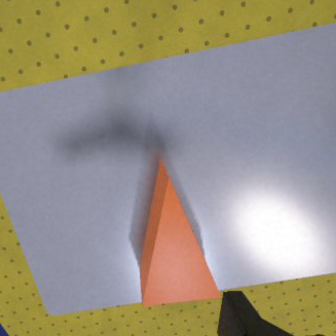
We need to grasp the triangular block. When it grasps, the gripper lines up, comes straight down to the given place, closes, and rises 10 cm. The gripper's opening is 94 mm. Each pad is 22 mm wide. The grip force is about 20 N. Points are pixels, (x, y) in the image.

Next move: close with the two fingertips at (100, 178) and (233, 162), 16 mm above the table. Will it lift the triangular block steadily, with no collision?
Yes
